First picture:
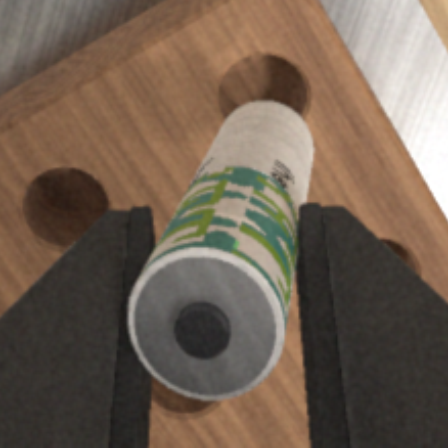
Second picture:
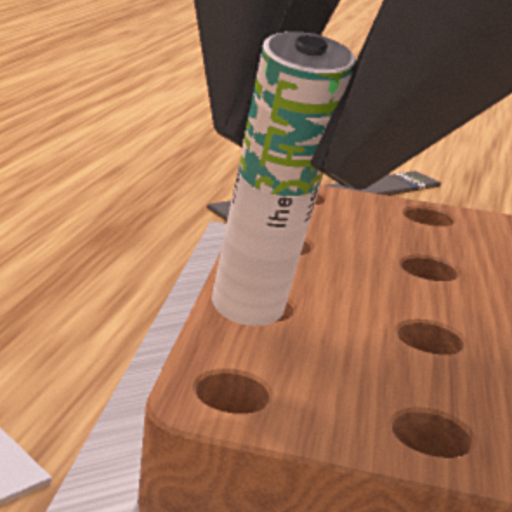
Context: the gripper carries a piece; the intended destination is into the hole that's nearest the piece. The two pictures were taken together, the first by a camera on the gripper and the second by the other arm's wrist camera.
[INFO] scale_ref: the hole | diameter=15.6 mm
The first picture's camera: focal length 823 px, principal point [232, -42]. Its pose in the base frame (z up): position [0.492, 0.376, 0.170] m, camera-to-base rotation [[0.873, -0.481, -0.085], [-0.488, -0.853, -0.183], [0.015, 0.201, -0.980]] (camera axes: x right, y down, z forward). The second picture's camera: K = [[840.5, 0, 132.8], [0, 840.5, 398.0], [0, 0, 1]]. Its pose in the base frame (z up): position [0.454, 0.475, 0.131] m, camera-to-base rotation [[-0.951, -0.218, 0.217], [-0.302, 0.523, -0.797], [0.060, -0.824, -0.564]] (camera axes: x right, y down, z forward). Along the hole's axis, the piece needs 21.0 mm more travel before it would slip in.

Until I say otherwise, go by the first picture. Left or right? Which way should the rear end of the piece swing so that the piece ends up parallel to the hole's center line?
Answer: Right
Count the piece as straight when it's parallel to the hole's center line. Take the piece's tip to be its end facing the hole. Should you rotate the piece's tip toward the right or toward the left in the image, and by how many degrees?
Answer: Toward the left, 9°
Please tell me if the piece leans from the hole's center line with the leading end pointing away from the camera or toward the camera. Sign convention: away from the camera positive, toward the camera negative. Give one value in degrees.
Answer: +7
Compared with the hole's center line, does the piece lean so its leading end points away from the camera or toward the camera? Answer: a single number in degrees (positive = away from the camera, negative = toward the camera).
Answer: +7
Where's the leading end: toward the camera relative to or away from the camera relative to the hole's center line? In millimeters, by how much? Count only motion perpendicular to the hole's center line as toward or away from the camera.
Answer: Toward, 0.5 mm
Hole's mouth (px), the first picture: [262, 97]
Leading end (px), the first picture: [265, 147]
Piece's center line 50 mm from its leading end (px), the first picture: [204, 326]
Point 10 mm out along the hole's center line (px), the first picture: [265, 120]
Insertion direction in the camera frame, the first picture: [-0.02, -0.20, 0.98]
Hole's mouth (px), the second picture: [233, 390]
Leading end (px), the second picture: [247, 303]
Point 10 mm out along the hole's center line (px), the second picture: [239, 349]
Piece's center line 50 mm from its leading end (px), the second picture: [310, 49]
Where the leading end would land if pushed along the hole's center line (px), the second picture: [234, 392]
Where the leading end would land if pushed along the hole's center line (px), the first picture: [258, 95]
